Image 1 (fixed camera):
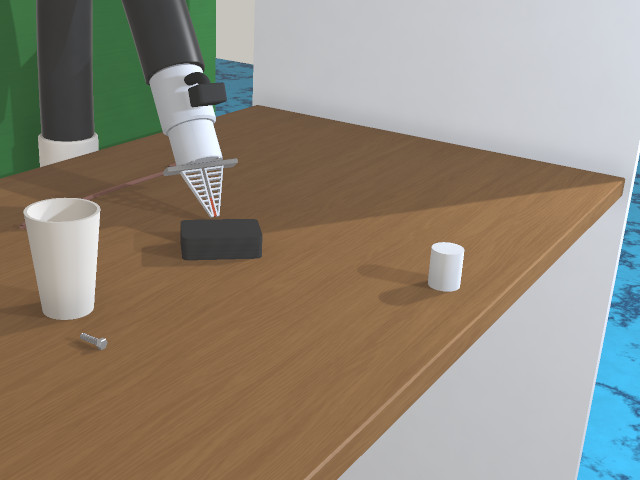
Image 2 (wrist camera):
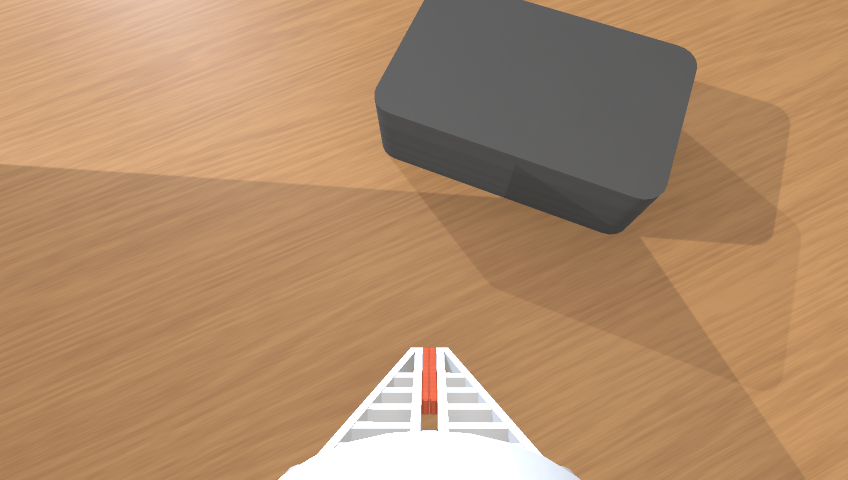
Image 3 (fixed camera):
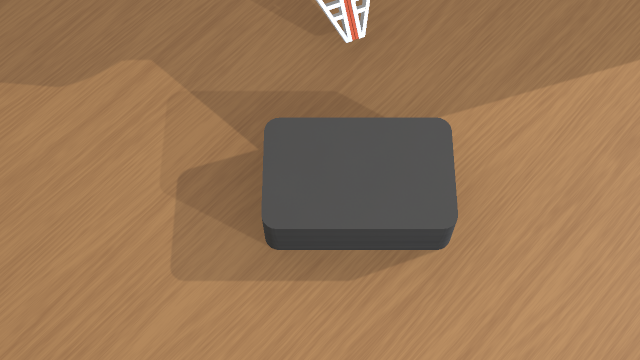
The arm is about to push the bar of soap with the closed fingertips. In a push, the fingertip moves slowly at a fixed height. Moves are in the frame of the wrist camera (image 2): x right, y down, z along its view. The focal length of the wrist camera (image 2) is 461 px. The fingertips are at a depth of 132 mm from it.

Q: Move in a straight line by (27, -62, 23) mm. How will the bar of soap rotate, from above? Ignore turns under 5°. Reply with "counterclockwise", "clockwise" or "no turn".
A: no turn

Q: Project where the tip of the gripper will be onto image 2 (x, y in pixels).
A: (509, 153)

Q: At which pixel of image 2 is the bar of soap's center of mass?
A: (528, 104)

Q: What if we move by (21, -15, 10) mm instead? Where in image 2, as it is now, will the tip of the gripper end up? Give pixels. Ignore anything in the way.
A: (496, 296)
